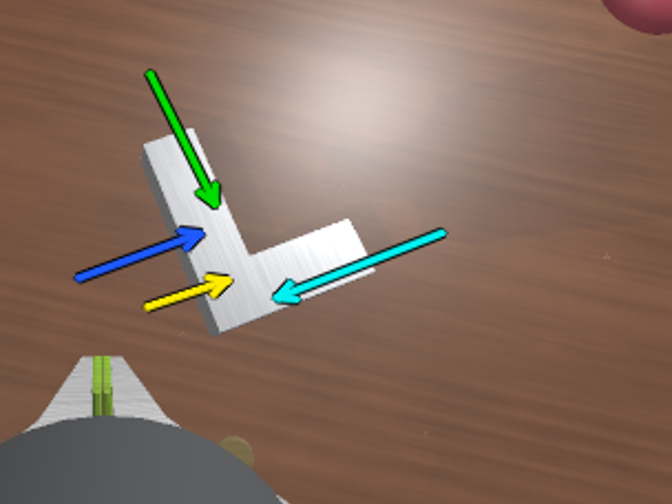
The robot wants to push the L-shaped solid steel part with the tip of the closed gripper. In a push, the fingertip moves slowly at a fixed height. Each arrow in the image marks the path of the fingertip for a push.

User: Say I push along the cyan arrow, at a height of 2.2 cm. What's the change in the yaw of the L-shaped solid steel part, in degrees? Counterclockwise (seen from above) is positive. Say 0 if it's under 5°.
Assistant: -28

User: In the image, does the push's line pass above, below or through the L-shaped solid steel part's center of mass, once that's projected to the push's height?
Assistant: Below it

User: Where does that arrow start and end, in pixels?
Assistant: From (442, 232) to (277, 297)
